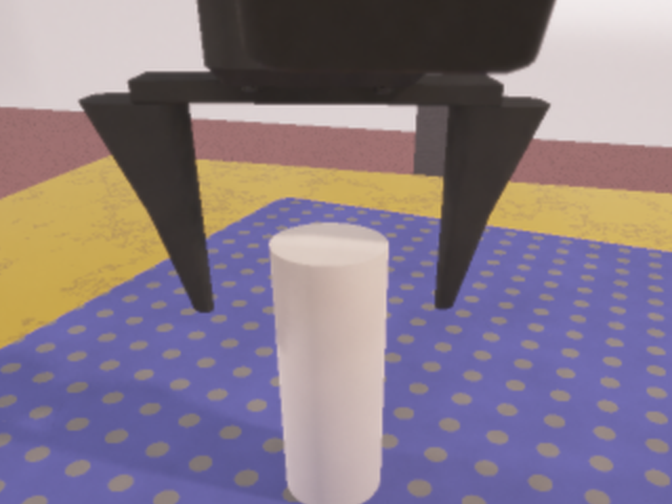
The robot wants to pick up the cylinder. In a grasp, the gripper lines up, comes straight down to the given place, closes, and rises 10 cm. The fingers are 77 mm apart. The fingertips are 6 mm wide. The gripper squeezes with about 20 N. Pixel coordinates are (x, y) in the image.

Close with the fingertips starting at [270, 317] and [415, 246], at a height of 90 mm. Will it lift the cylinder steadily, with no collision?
Yes.
